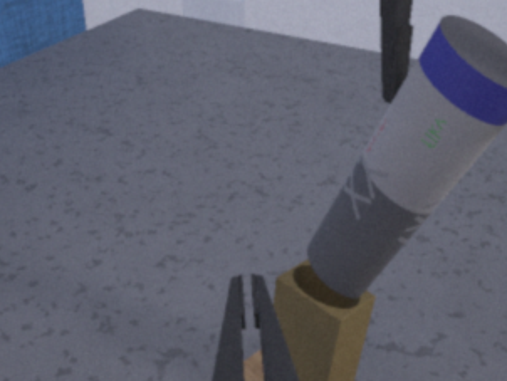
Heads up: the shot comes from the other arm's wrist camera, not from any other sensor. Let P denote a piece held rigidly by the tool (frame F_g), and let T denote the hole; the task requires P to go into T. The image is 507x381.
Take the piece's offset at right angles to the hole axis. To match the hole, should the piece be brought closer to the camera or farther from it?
Closer
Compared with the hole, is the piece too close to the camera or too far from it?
Too far
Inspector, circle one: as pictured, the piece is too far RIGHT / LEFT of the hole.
Right
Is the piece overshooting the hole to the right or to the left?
right
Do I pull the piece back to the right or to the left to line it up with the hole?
left
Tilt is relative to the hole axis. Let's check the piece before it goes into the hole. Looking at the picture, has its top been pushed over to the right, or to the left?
Right
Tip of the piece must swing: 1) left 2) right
2
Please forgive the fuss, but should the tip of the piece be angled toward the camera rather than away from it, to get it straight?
Yes
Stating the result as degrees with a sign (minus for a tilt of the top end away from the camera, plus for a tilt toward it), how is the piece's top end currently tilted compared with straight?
+16.6°
